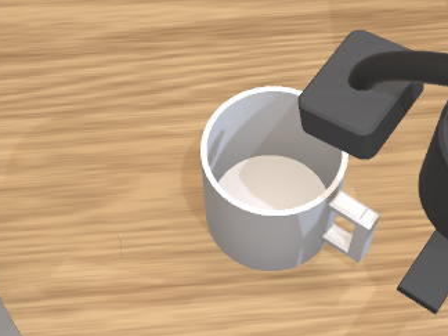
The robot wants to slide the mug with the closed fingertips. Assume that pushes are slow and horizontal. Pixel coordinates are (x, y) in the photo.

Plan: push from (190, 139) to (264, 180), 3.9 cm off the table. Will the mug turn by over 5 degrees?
No.
